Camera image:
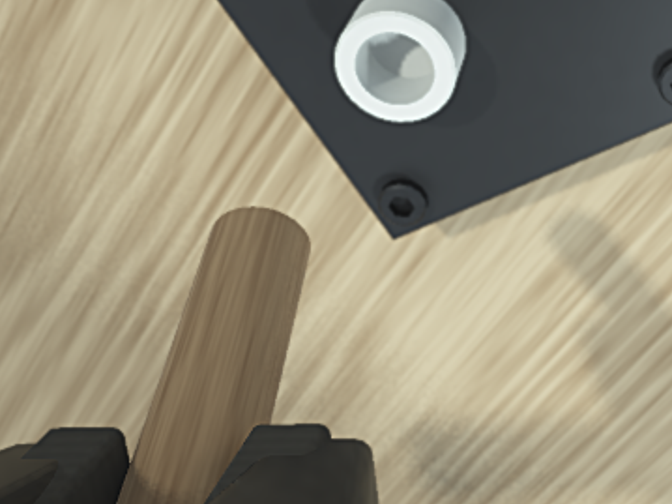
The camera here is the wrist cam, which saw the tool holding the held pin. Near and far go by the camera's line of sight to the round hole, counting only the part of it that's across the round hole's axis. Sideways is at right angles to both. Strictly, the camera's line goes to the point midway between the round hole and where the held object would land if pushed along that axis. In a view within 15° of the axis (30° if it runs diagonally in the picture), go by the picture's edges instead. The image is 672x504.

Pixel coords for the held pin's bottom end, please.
[261, 243]

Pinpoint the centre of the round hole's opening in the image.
[394, 69]

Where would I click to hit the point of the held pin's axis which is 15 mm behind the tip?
[224, 368]

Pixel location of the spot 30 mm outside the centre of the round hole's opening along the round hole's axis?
[332, 204]

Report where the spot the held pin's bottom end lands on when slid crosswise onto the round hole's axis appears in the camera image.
[320, 230]

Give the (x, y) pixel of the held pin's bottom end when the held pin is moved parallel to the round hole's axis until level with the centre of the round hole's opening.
[348, 80]

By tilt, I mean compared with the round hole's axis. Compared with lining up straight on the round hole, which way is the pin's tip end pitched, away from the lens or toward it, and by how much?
Toward the lens, 5°

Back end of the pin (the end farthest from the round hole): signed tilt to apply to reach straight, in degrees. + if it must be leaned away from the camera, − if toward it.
-5°

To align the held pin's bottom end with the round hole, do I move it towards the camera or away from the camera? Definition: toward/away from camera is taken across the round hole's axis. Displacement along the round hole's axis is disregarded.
towards
